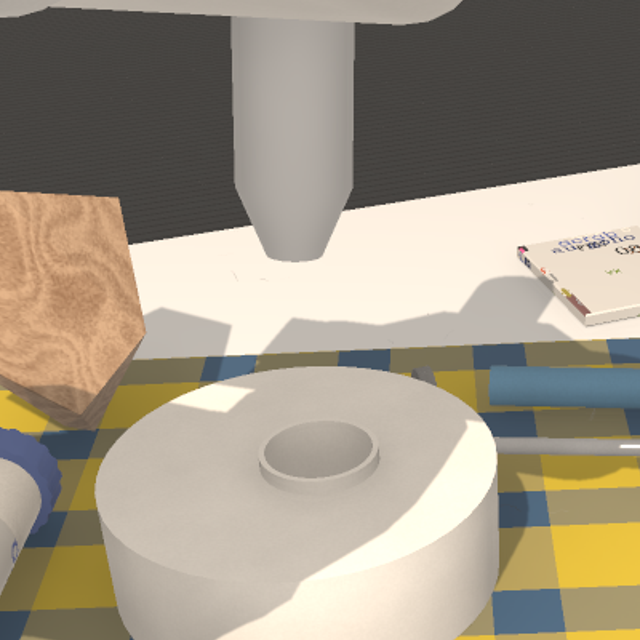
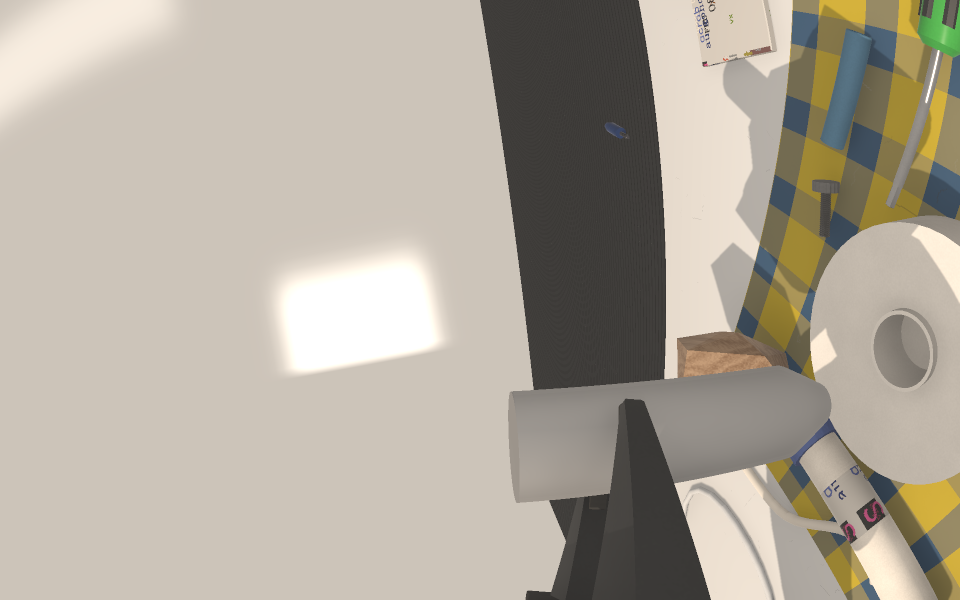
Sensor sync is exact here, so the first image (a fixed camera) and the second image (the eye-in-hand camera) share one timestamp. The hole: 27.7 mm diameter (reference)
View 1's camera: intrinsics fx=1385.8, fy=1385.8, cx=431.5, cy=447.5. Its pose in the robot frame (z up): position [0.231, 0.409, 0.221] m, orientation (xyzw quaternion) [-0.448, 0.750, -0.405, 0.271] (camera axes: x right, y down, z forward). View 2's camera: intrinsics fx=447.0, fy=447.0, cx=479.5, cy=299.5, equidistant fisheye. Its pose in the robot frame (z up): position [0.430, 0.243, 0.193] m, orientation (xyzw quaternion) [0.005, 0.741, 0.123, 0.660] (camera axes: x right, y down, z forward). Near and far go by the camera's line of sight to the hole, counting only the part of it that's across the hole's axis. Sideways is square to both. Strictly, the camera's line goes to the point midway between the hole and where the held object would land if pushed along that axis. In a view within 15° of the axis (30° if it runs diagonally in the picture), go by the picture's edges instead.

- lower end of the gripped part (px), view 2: (816, 404)

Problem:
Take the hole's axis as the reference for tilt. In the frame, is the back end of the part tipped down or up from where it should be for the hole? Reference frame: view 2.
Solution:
up
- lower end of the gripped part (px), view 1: (294, 254)
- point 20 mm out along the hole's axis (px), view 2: (874, 366)
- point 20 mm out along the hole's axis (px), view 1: (311, 379)
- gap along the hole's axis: 55 mm
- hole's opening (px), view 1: (318, 448)
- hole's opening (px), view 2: (900, 351)
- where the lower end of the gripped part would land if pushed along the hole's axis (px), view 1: (315, 453)
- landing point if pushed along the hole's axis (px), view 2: (903, 356)
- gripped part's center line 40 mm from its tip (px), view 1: (293, 78)
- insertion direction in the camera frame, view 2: [0.98, -0.19, 0.10]

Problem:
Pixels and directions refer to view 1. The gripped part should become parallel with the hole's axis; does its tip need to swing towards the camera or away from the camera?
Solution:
away
